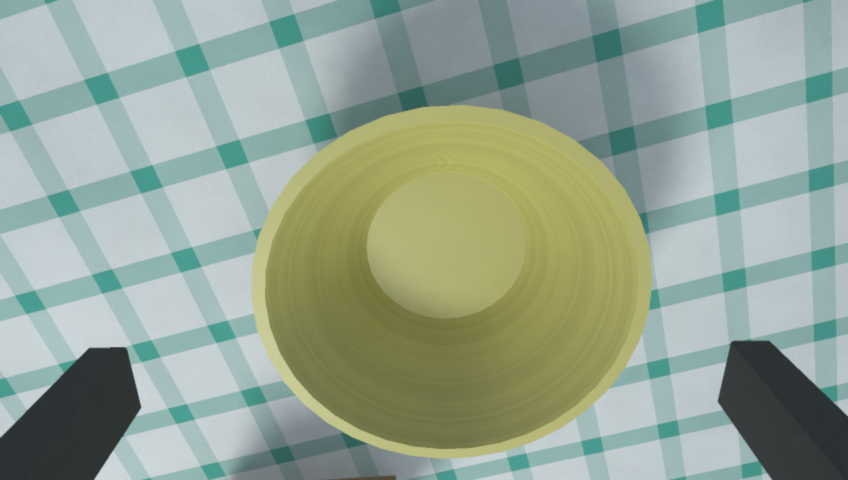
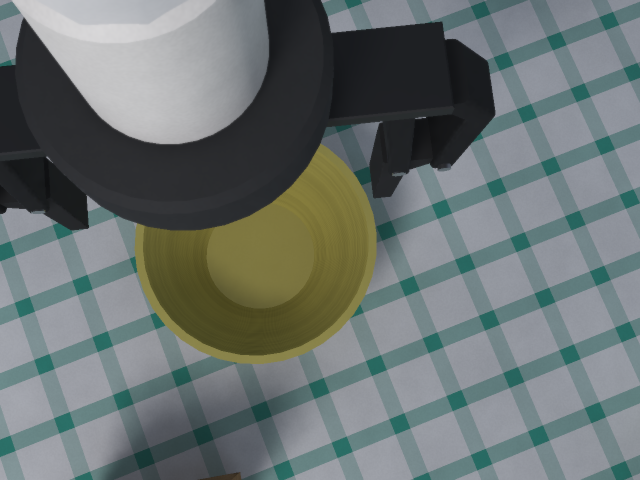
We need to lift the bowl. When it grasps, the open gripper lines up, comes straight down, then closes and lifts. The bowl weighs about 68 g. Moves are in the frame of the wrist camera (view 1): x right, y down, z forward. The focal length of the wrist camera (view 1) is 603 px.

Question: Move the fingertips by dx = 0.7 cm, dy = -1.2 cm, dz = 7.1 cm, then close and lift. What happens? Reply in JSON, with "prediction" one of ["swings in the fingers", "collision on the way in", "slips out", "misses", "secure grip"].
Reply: {"prediction": "secure grip"}

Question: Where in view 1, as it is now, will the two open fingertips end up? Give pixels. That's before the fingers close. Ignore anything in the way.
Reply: (270, 284) and (628, 280)

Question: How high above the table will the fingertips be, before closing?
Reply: 1.3 cm

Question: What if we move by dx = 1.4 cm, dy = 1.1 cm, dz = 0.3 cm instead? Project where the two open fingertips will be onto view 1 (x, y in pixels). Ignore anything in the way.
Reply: (217, 435) and (790, 429)
